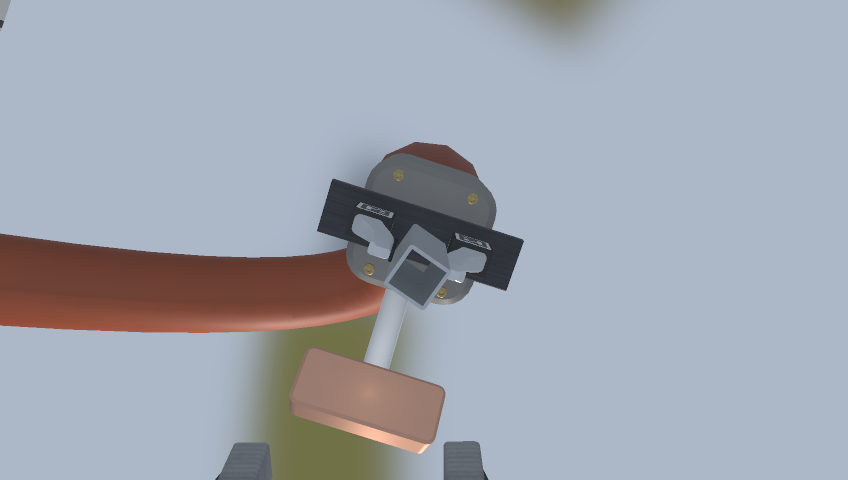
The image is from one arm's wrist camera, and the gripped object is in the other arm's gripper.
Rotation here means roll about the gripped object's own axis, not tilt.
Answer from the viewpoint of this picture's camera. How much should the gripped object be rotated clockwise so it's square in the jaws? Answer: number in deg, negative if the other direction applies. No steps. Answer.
-17
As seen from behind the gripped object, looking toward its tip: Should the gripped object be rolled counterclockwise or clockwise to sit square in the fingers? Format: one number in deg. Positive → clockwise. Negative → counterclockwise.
17
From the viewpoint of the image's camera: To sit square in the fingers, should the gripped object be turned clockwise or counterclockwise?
counterclockwise
